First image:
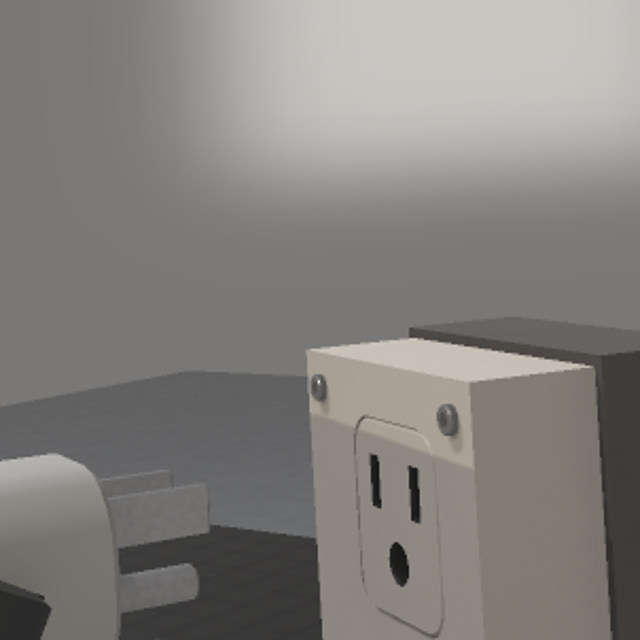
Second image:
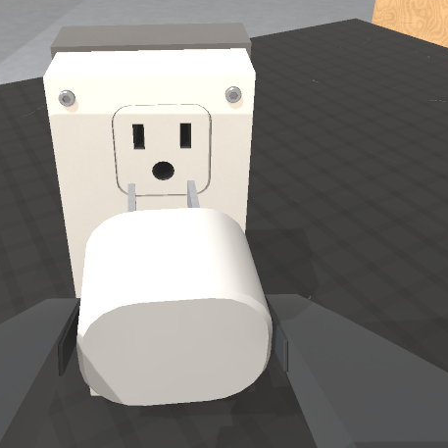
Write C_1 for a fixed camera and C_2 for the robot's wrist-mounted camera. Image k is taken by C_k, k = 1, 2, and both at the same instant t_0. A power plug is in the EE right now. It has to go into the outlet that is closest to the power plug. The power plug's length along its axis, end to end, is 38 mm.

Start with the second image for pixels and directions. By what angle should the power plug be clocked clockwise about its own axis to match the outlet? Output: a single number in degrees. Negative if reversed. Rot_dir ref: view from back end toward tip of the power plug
0
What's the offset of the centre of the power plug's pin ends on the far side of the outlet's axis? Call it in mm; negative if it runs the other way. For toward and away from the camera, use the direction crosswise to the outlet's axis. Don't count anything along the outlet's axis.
-2.6
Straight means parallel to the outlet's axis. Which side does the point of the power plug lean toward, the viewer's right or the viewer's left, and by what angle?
The viewer's left, 4°
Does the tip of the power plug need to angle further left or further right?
Further right
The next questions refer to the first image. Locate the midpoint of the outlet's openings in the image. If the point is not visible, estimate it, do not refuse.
(396, 523)
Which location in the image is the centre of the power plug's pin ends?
(191, 537)
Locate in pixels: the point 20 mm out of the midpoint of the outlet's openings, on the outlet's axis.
(268, 544)
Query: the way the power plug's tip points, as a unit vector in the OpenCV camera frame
[0.88, -0.04, 0.47]
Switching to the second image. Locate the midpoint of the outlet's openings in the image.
(162, 152)
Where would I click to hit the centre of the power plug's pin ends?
(162, 212)
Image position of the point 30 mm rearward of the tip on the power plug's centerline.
(172, 315)
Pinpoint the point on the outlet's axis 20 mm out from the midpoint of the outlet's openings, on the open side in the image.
(162, 193)
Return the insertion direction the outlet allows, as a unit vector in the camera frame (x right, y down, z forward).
[-0.01, -0.50, 0.87]
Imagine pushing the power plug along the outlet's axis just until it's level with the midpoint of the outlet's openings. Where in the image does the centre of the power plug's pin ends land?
(162, 144)
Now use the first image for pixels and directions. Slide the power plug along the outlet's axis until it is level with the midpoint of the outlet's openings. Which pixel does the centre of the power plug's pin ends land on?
(395, 505)
